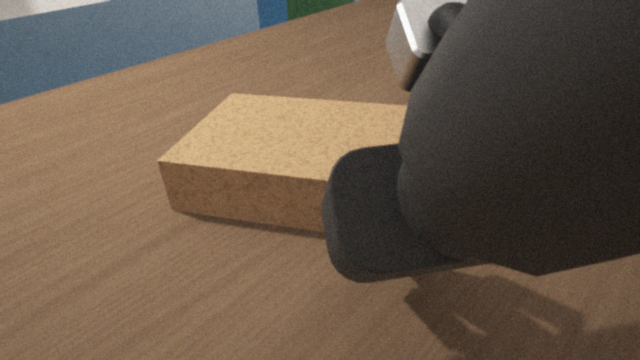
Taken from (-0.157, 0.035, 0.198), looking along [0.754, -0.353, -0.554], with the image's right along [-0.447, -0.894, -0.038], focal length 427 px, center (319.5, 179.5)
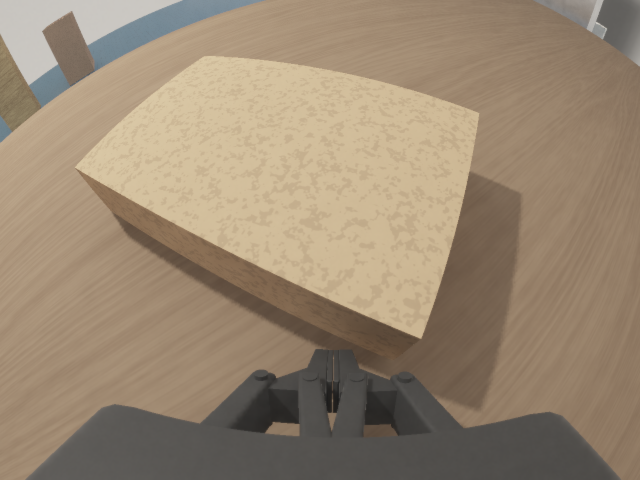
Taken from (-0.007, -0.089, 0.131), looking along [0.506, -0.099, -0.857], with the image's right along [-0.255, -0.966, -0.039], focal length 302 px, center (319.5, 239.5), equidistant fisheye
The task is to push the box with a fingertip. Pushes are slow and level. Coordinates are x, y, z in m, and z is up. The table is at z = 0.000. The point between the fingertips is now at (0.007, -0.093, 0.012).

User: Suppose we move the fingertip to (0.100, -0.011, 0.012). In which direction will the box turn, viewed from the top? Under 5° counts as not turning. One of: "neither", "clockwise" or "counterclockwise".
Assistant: neither
